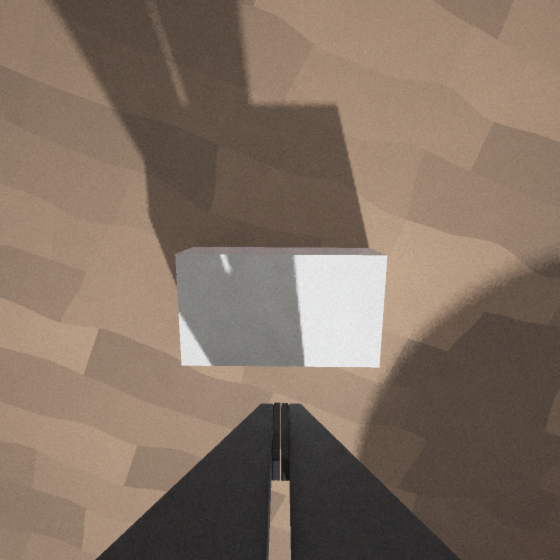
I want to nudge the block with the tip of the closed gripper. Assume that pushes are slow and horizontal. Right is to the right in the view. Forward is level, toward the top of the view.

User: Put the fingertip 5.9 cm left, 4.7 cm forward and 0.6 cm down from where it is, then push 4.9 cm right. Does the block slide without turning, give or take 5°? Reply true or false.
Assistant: false
